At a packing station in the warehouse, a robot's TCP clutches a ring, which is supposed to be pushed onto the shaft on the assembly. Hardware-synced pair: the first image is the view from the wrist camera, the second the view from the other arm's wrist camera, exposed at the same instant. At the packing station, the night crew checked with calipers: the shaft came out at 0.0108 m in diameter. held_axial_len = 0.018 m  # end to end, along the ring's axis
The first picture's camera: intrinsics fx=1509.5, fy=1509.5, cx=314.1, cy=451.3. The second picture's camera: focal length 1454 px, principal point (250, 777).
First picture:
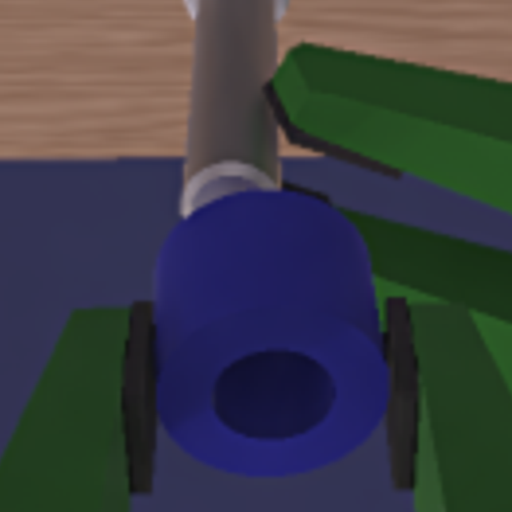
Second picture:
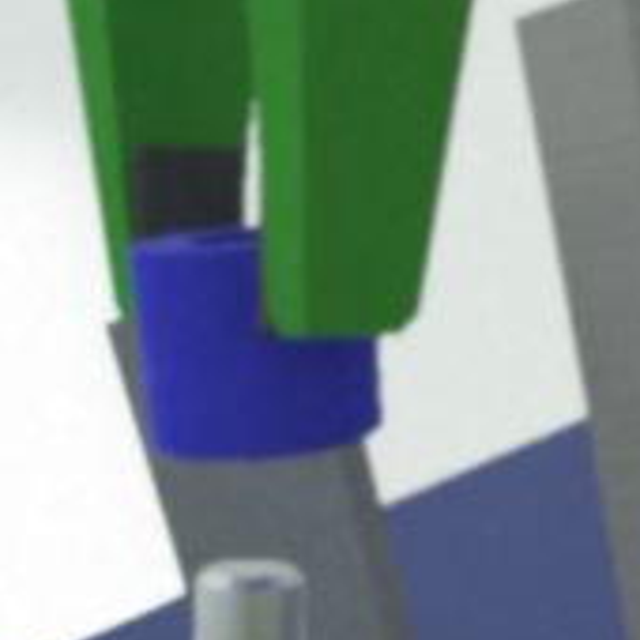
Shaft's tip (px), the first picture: (231, 211)
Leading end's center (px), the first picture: (263, 276)
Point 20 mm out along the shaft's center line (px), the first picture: (229, 313)
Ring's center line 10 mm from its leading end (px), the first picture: (268, 341)
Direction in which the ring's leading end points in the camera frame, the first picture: [-0.08, -0.71, 0.69]
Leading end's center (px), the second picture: (267, 434)
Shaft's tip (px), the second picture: (250, 568)
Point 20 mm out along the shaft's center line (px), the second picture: (250, 357)
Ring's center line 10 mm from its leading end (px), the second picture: (257, 323)
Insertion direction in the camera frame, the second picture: [0.00, 0.95, 0.33]
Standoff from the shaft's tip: 13.3 mm
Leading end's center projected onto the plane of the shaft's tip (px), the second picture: (267, 574)
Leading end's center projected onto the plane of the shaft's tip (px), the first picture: (262, 211)

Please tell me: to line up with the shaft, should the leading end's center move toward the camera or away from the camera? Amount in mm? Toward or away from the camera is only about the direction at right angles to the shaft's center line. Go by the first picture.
Away, 0.1 mm

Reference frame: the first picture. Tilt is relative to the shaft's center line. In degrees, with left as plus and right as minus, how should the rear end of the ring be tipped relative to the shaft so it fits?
+3.1°

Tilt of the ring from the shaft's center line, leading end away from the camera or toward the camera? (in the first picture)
Toward

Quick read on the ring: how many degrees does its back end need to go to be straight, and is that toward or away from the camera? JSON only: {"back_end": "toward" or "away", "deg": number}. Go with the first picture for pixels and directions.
{"back_end": "toward", "deg": 7.6}
